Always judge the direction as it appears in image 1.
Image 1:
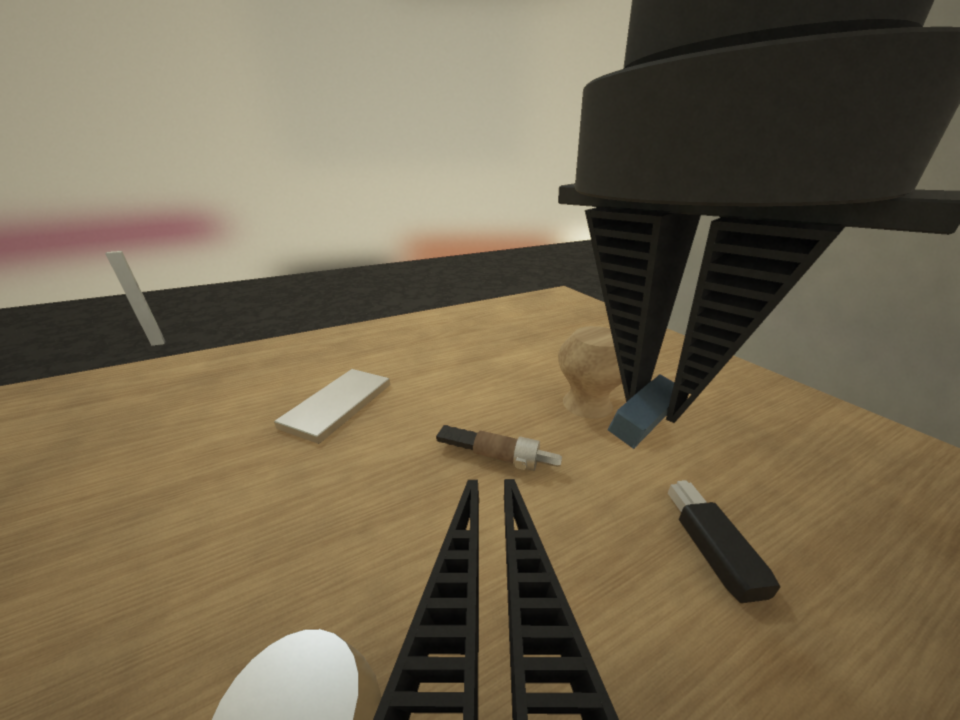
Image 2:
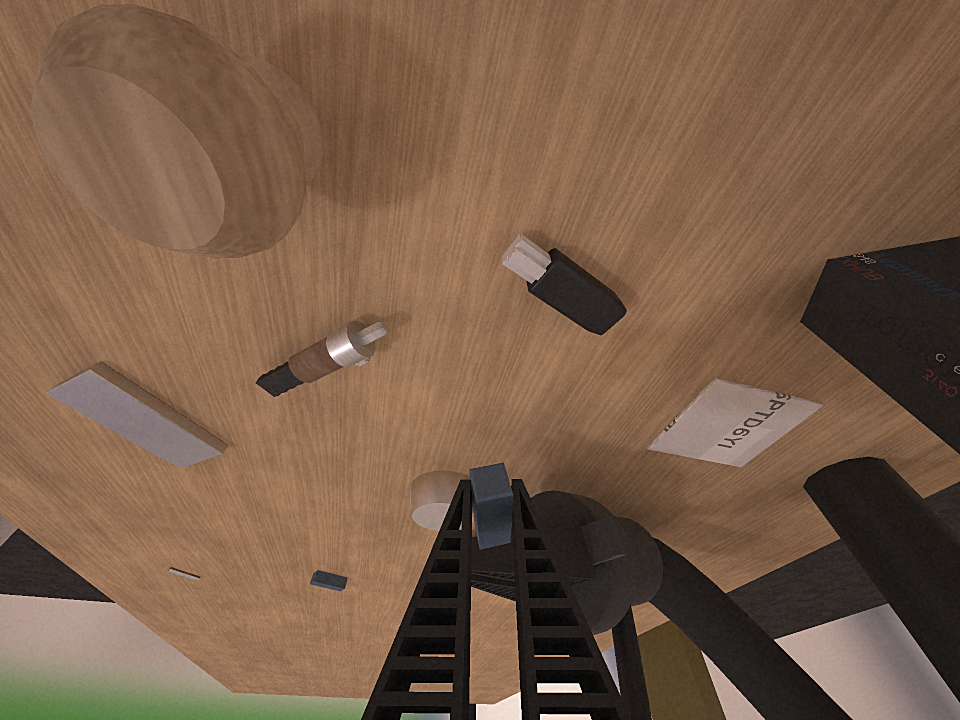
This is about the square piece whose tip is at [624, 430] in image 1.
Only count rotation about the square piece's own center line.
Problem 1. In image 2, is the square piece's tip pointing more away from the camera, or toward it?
Away
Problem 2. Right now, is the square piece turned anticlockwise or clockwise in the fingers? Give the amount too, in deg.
Clockwise, 12.0°
